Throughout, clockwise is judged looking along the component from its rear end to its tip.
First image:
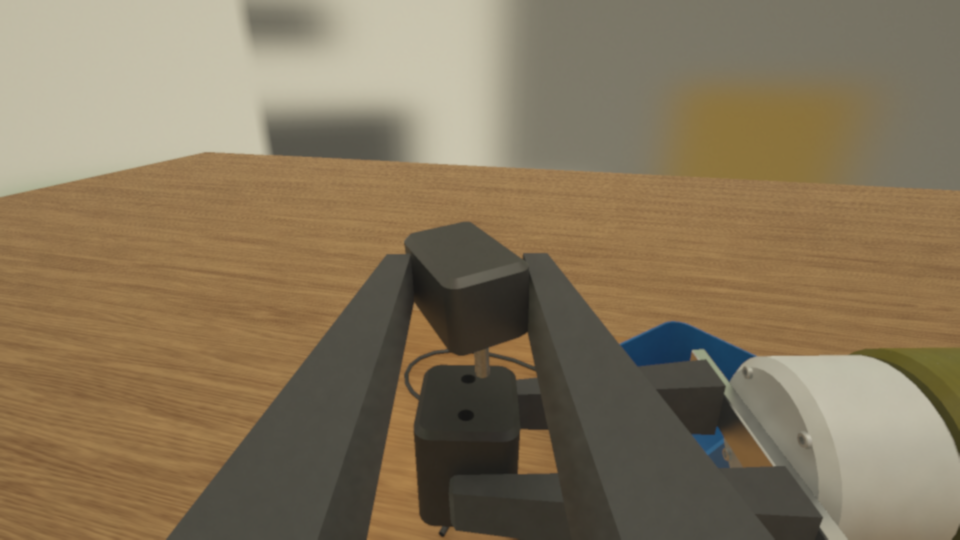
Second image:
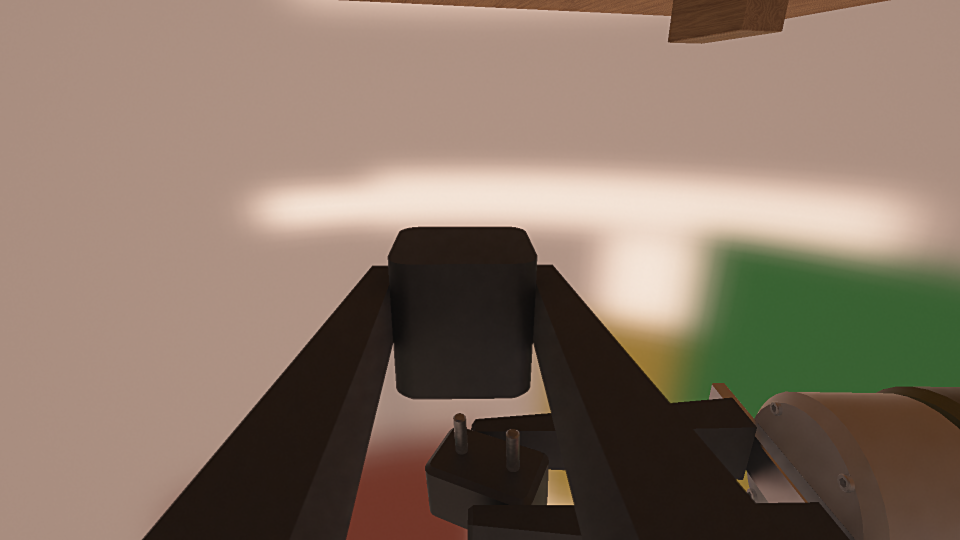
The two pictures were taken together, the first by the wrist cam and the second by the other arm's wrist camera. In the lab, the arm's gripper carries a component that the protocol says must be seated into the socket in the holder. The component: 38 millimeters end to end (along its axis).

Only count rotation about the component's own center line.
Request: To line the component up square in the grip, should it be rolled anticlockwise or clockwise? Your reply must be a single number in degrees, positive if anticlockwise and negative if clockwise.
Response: -24
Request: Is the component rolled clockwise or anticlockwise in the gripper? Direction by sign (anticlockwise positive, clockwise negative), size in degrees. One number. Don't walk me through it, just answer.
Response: 24
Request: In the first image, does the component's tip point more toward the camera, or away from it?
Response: Away
